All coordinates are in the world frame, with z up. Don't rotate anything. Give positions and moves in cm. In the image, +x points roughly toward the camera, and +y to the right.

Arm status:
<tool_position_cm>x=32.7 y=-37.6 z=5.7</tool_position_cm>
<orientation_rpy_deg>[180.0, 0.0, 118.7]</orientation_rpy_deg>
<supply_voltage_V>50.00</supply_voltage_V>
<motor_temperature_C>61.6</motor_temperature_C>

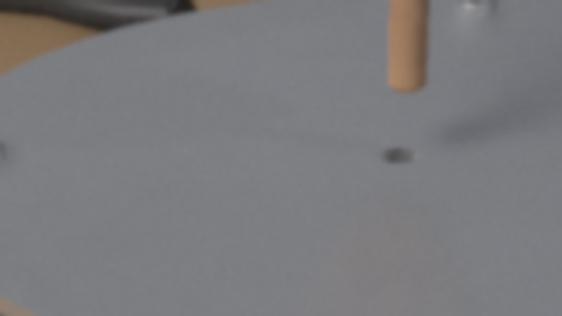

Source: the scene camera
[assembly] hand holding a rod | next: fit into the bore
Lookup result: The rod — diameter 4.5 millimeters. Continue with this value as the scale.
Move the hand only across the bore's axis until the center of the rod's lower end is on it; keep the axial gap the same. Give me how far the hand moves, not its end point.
x=0.1 y=-0.1 z=0.0
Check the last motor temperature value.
61.6 C
